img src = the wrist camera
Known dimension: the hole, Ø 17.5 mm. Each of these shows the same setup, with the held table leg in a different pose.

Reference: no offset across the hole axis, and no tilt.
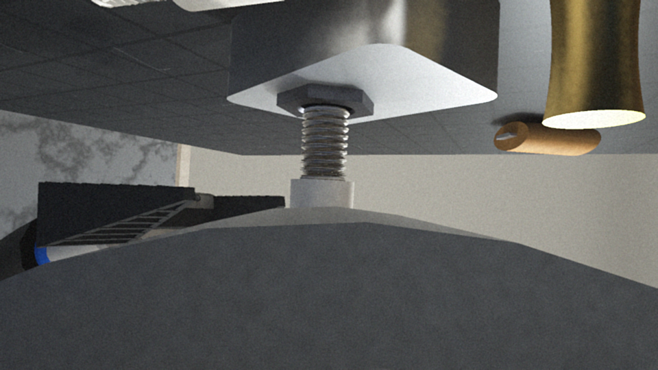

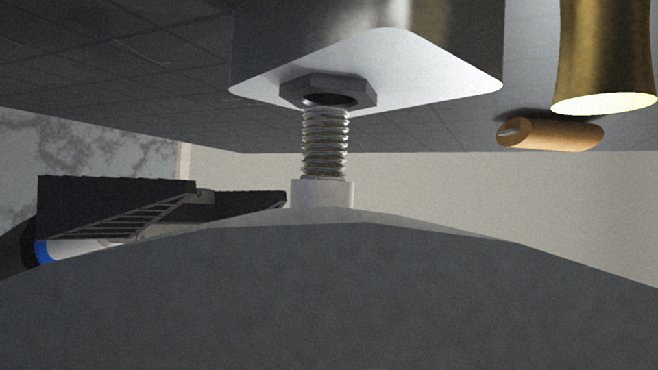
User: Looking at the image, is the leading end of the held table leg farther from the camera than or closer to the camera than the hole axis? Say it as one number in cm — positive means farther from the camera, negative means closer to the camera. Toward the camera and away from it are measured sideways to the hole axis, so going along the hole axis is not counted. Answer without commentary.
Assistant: 0.2
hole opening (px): [329, 101]
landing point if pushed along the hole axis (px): [326, 102]

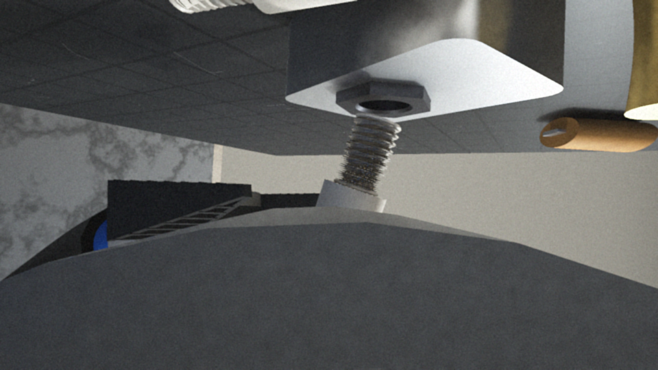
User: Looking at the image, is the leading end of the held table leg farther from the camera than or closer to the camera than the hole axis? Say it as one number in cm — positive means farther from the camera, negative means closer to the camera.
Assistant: -0.6
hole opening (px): [383, 107]
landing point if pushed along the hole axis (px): [379, 103]
